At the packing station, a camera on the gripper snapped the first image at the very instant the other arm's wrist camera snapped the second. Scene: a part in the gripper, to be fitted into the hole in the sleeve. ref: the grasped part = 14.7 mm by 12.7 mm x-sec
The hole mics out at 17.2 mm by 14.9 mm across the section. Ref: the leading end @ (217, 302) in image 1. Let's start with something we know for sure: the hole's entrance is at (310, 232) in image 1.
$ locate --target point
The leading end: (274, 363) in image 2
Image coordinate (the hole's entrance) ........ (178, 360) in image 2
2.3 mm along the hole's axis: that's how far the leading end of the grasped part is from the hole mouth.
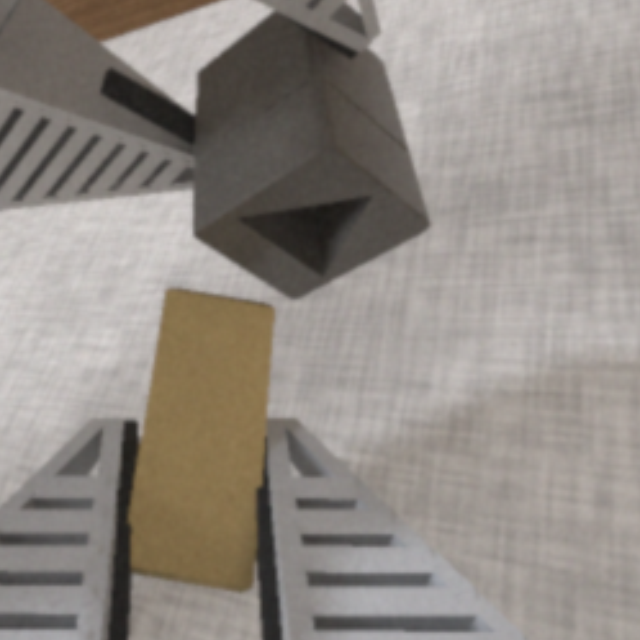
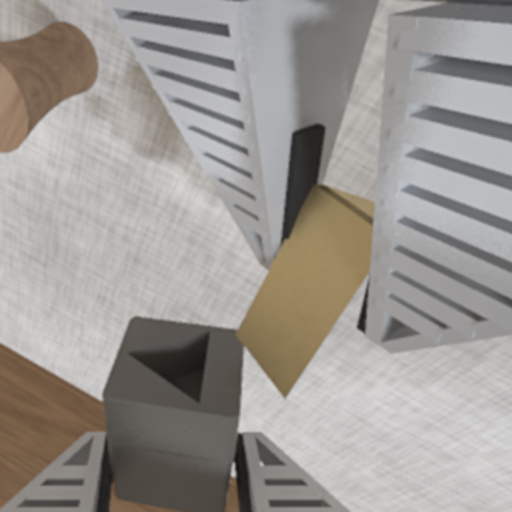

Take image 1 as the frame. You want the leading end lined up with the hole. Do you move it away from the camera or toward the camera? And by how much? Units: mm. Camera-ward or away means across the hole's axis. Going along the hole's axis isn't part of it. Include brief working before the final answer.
Image 1: leading end at (217, 302), hole at (310, 232)
Image 2: leading end at (274, 363), hole at (178, 360)
Let g be the gap along the axis, d the offset away from image 1's camera, and s the offset to the right in image 1
s ≈ -12.8 mm
In image 1 it looks 8.2 mm out along the axis: 0.78 g + 0.63 d + 0.05 s = 8.2
In image 2 it looks 17.0 mm across the axis (right is positive): 0.75 d - 0.66 s = 17.0
Solving: g = 2.1 mm, d = 11.4 mm
Final answer: 11.4 mm toward

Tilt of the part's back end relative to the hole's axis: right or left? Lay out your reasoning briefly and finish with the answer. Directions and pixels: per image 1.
Leading end at (217, 302)
30 mm back along its center line: (185, 559)
If it were straight, that would be at (218, 547)
The difference has a component of 39.4 px left
At about 8.99 px/mm, that's 39.4 / 8.99 = 4.4 mm
Its back end leans asin(4.4 / 30) = 8° that way, so its leading end points right
Final answer: Left

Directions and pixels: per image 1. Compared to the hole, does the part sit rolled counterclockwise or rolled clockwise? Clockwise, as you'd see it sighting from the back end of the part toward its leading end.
Clockwise

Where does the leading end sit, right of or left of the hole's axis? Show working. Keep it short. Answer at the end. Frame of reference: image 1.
Leading end at (217, 302), hole at (310, 232)
Gap along the axis ≈ 2.3 mm
Pushed straight in, it lands at (217, 288)
Its miss has a component of 96.1 px left
Scale that way ≈ 7.5 px/mm
Offset = 96.1 / 7.5 = 12.8 mm
Final answer: Left

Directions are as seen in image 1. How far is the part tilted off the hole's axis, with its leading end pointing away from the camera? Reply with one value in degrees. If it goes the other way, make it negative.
-16
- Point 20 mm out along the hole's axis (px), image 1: (328, 379)
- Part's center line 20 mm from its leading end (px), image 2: (328, 274)
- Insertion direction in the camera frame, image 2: [-0.01, 0.83, 0.55]
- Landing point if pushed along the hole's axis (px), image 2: (272, 372)
